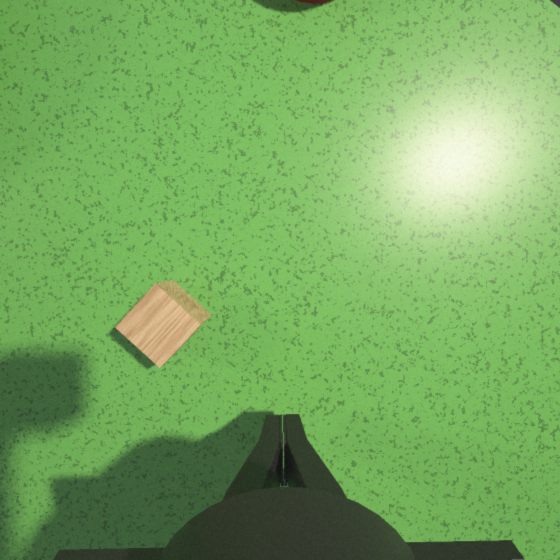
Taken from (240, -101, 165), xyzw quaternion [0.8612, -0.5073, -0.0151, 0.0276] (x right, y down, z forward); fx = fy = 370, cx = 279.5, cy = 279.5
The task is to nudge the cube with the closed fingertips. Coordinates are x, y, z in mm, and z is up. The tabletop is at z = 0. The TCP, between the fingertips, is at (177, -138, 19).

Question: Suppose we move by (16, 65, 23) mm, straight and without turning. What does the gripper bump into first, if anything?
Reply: Nothing
